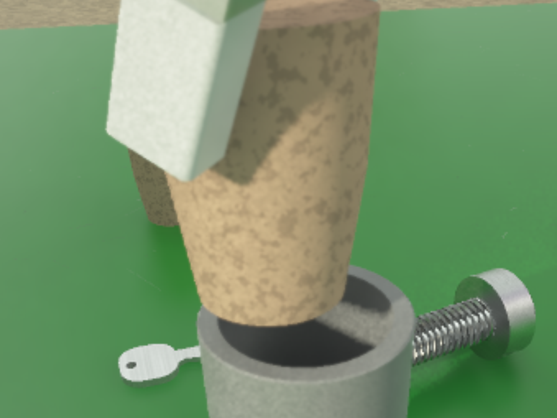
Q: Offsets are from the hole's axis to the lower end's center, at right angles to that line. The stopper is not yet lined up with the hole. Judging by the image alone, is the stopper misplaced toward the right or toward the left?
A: Toward the left
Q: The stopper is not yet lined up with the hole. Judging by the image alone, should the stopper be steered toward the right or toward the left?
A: Toward the right
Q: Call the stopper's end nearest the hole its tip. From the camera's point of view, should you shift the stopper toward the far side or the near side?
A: The far side
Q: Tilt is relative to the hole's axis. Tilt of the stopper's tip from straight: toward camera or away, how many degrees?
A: Toward, 3.6°
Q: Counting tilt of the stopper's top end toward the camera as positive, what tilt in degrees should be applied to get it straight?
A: 3.6°
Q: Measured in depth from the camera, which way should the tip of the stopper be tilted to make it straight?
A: Away from the camera
